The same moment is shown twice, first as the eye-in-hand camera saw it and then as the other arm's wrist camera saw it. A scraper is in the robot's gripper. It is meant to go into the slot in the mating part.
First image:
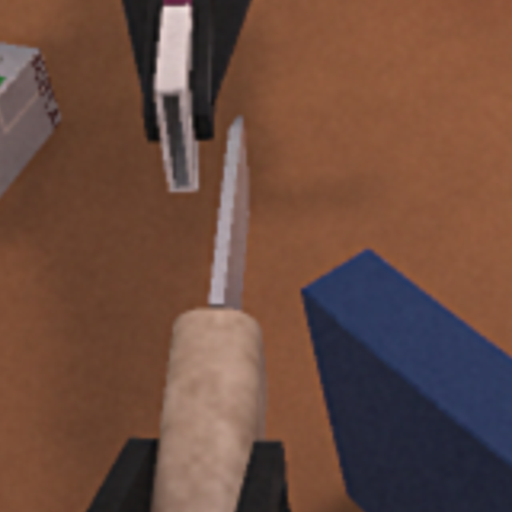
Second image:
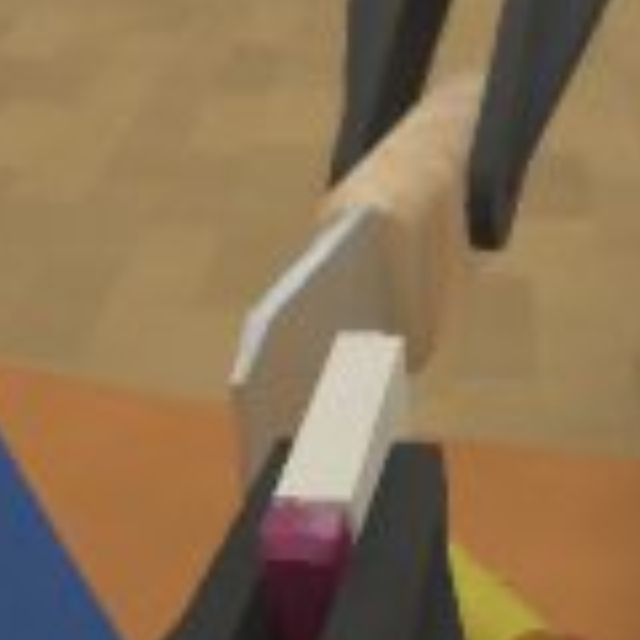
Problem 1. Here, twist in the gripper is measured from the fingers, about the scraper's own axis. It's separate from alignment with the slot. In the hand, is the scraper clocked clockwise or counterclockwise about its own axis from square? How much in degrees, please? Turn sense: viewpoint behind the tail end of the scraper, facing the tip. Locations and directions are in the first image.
clockwise, 2 deg

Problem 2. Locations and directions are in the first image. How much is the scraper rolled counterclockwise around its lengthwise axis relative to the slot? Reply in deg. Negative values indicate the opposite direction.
-1

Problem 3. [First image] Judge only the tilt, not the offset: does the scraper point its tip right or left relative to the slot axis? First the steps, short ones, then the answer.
Tip at [242, 144]
50 mm back along its center line: [221, 360]
If it were straight, that would be at [249, 343]
The difference has a component of 27.4 px left
At about 6.74 px/mm, that's 27.4 / 6.74 = 4.1 mm
Its tail end leans asin(4.1 / 50) = 5° that way, so its tip points right
So: right

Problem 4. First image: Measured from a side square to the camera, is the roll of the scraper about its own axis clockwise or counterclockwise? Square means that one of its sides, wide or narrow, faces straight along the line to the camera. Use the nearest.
counterclockwise

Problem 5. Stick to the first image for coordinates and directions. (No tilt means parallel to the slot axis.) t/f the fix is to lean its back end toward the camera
true

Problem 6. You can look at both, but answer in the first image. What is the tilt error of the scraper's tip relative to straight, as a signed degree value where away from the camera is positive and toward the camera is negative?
-5°
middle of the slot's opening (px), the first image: [176, 142]
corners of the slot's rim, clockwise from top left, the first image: [162, 95], [178, 94], [190, 187], [174, 188]
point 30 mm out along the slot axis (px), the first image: [170, 252]
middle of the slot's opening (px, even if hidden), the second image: [380, 455]
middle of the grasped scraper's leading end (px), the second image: [242, 451]
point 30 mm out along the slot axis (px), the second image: [421, 319]
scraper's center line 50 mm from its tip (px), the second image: [376, 281]
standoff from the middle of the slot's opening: 0.7 mm
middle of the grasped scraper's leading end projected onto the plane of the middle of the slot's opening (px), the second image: [240, 454]
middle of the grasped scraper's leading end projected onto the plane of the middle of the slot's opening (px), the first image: [242, 141]

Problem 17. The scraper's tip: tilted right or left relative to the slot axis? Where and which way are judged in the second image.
left

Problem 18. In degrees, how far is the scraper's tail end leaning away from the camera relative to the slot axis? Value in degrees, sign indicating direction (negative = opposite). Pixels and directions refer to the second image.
2

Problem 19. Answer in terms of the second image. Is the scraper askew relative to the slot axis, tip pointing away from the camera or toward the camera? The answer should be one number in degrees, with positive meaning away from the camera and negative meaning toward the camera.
-2
